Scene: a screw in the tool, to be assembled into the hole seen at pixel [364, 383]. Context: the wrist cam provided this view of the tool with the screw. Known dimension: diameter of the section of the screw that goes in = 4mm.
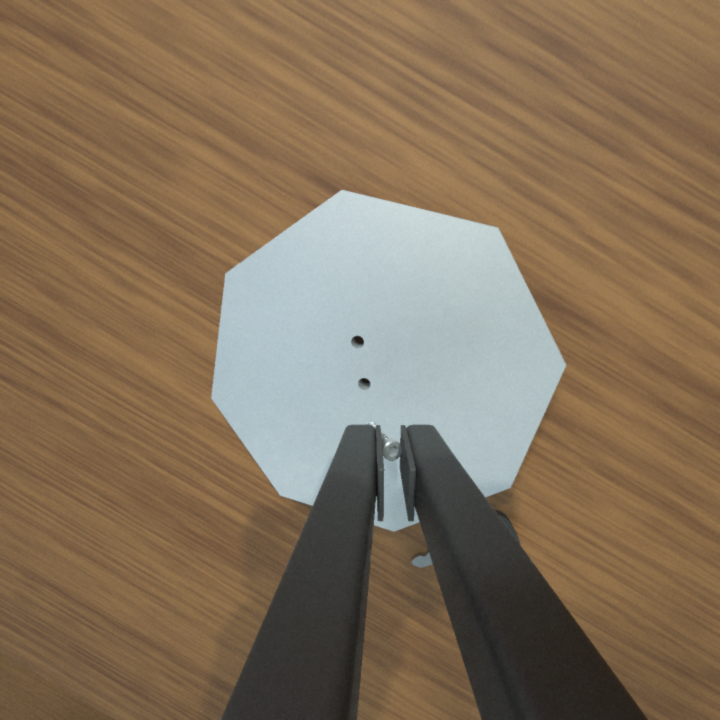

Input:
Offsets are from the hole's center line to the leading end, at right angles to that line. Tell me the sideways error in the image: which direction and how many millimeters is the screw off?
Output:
Right, 8 mm
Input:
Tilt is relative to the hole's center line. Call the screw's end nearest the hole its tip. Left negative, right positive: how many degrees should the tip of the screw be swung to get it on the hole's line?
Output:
19.9°
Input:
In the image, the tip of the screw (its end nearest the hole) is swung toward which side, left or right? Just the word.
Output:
left
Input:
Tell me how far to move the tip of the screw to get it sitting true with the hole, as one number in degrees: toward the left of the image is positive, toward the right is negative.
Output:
-19.9°
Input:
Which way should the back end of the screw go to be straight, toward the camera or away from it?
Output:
Away from the camera, by 16.1°.
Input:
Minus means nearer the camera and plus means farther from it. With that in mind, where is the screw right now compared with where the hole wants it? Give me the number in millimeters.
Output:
+5 mm
